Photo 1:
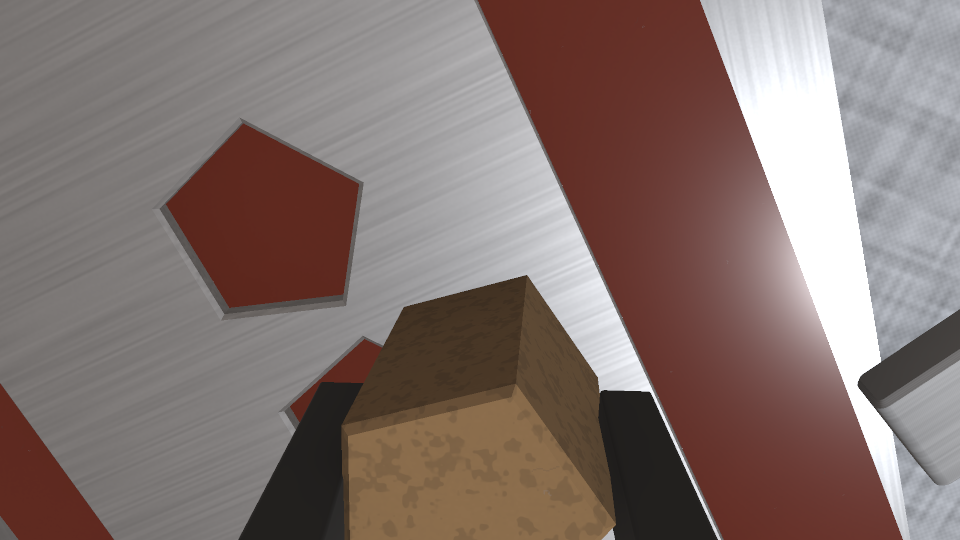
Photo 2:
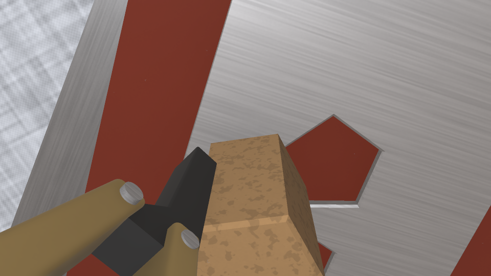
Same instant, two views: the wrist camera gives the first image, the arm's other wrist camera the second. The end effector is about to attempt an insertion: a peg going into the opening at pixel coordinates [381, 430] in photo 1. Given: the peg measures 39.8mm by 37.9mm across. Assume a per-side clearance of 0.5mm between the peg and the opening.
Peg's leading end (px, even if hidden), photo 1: [490, 368]
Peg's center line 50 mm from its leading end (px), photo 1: [465, 505]
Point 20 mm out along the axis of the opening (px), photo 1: [368, 481]
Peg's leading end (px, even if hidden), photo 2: [251, 177]
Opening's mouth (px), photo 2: [330, 167]
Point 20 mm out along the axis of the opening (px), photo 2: [339, 189]
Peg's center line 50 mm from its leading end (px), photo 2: [251, 266]
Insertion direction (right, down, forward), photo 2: [0.02, -0.33, 0.94]
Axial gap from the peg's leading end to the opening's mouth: 12.5 mm
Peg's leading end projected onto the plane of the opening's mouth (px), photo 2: [251, 164]
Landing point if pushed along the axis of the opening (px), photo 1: [490, 342]
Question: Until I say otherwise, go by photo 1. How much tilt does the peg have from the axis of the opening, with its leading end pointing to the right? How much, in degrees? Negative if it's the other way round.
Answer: +4
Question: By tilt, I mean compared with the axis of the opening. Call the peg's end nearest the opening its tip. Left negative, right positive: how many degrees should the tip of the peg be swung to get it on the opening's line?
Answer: -4°
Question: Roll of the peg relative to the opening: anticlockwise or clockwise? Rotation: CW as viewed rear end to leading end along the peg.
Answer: Clockwise
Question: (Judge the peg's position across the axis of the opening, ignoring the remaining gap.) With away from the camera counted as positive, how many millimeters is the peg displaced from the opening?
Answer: -24.5 mm
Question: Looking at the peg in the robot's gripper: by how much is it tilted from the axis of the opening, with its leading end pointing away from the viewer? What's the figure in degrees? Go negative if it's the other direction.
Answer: +3
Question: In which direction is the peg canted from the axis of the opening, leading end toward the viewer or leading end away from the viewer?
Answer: Away
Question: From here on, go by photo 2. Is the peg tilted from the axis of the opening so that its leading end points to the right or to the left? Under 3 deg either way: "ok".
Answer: ok
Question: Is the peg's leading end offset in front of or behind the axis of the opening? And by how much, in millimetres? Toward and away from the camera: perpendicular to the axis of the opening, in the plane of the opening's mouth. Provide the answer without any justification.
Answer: In front, 7.8 mm
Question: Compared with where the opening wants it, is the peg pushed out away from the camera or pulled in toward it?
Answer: Pulled in
